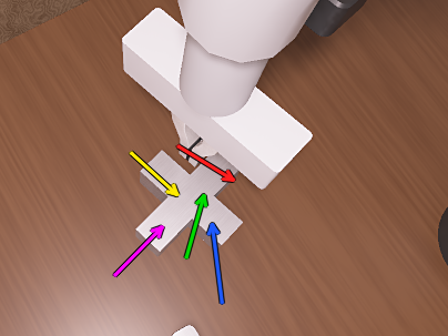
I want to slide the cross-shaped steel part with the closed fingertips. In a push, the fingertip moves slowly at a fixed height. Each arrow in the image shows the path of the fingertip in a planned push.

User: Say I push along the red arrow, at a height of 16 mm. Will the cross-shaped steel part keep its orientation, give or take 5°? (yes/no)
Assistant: no
